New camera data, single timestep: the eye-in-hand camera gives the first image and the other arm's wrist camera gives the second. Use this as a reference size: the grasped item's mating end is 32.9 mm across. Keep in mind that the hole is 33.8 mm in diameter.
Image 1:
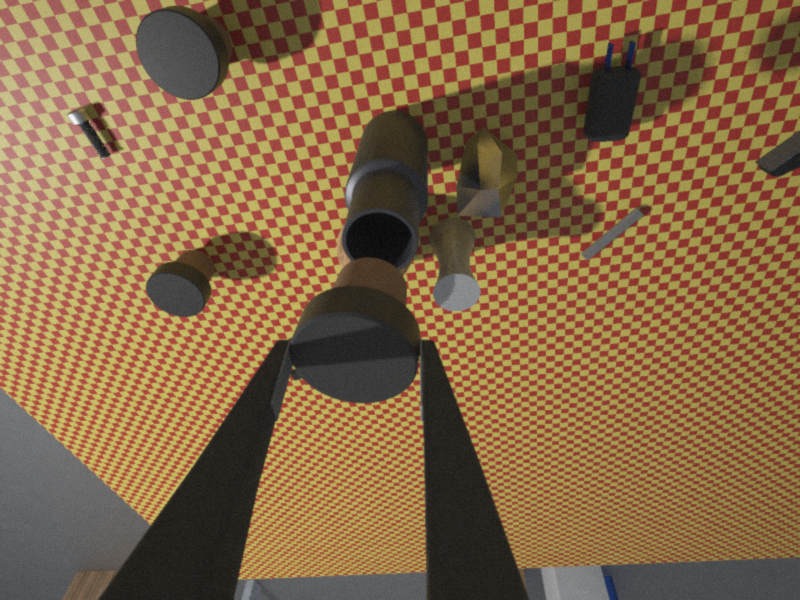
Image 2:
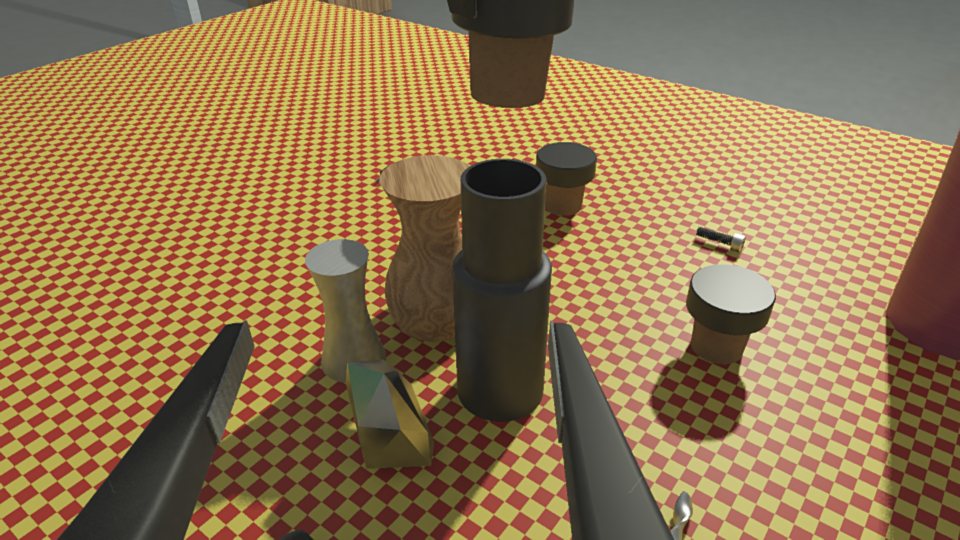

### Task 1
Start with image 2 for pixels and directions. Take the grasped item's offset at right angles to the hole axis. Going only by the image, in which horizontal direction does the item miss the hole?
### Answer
Rightward
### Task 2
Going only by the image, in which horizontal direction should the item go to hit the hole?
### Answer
Leftward
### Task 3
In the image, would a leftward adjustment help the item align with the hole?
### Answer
Yes
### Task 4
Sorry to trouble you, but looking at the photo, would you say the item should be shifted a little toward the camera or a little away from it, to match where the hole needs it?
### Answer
away
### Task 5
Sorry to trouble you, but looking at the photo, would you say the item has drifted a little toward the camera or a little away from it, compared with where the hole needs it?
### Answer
toward
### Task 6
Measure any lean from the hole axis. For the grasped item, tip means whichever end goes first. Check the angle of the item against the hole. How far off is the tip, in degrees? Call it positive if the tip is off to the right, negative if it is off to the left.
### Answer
-2°
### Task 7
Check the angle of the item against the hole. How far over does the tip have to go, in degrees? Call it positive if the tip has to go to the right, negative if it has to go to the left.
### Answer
+2°
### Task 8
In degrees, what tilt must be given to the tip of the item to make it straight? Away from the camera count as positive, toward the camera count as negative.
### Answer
+2°
